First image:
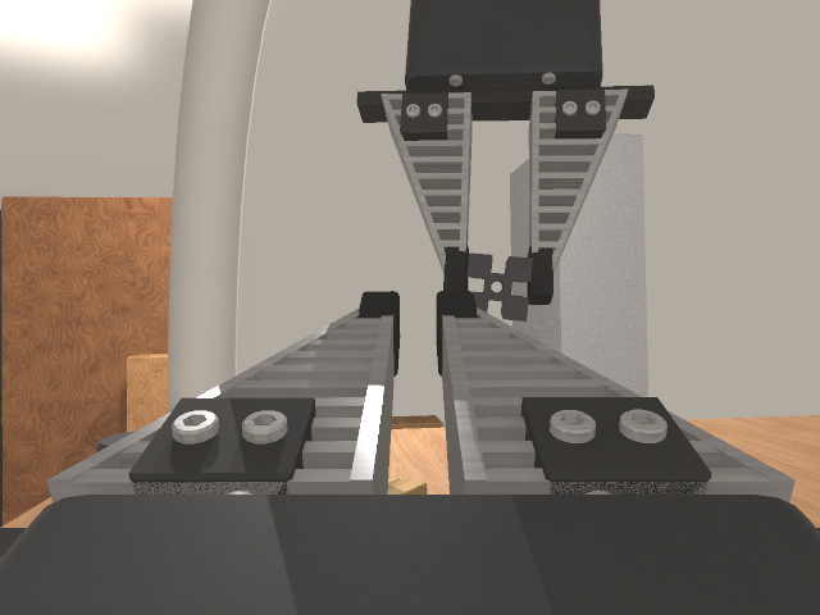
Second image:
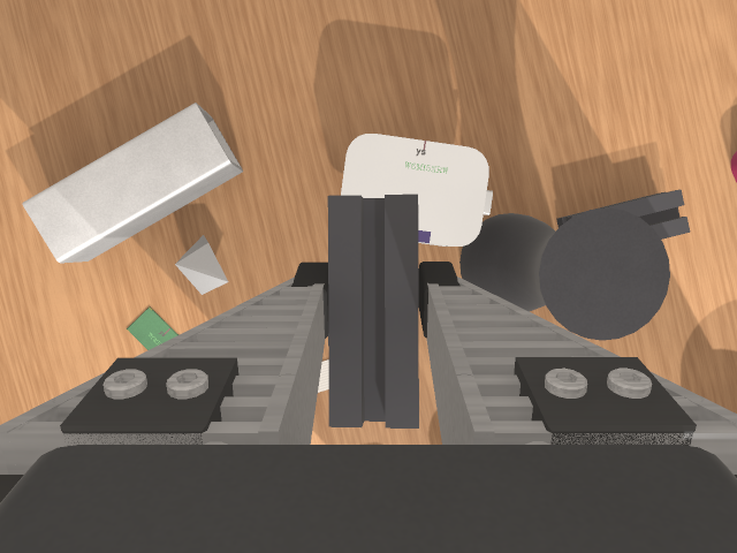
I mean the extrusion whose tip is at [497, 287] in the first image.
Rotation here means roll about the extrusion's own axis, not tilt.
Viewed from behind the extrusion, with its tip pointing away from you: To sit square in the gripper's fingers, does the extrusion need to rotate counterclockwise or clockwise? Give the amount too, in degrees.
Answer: clockwise, 4°
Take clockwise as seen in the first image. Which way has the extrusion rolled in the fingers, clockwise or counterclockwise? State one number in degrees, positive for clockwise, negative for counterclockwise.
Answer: 4
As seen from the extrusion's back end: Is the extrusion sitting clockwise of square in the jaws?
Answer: no
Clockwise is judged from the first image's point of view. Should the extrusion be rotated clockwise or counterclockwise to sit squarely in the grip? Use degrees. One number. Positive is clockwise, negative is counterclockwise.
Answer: -4
